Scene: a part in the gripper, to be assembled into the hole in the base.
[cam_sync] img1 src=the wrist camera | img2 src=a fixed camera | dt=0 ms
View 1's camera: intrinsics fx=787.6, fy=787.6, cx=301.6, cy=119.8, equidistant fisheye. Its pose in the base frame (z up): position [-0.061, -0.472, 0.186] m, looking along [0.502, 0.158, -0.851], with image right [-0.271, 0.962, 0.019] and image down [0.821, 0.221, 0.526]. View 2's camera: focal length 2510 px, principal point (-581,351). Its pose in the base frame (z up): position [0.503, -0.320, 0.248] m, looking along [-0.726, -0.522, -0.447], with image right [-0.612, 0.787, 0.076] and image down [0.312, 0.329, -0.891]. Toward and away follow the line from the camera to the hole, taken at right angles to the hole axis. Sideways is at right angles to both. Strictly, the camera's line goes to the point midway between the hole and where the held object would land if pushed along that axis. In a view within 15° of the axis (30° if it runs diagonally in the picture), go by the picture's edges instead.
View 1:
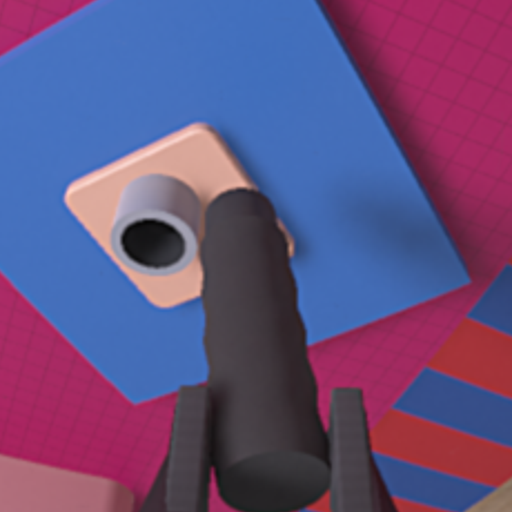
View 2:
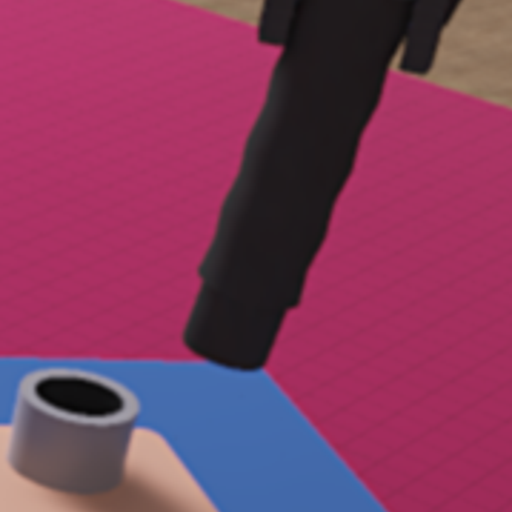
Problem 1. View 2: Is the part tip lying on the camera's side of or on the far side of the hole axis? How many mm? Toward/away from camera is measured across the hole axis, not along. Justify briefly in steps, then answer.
View 2: tip at (222,352), hole at (79,396)
View 1: tip at (239,215), hole at (153,244)
Let g be the gap along the axis, d the offset away from view 2's camera, and s the offset to the right in view 2
s ≈ 24.2 mm
In view 2 it looks 14.1 mm out along the axis: 0.9 g + 0.43 d - 0.01 s = 14.1
In view 1 it looks -10.6 mm out along the axis: 0.67 g - 0.71 d - 0.22 s = -10.6
Solving: g = 8.5 mm, d = 15.5 mm
Final answer: 15.5 mm to the far side

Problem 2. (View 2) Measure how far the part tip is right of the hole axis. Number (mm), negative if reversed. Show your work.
Tip at (222,352), hole at (79,396)
Gap along the axis ≈ 8.6 mm
Pushed straight in, it lands at (213,391)
Its miss has a component of 129.5 px right
Scale that way ≈ 5.34 px/mm
Offset = 129.5 / 5.34 = 24.3 mm
Final answer: 24.3

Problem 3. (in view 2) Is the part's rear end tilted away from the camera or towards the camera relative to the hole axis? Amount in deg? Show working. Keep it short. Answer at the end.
If it were straight, the part would be seen about 66° from end-on
It's seen about 70° from end-on
Its rear end leans 70 - 66 = 4° away from the camera, so its tip points towards the camera
Final answer: 4 degrees away
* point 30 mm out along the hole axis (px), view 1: (136,328)
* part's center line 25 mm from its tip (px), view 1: (248,283)
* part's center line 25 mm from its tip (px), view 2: (267,236)
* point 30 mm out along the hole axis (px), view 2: (110,255)
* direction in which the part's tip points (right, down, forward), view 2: [-0.20, 0.88, 0.43]
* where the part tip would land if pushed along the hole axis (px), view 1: (241,193)

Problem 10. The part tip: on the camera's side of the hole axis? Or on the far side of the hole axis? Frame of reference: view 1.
camera's side

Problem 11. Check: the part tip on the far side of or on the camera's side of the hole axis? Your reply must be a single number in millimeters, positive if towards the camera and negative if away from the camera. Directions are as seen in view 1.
20.4

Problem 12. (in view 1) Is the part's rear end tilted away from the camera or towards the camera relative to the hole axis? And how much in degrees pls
5 degrees towards

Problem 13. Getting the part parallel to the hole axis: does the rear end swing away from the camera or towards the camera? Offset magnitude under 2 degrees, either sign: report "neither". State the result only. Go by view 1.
away
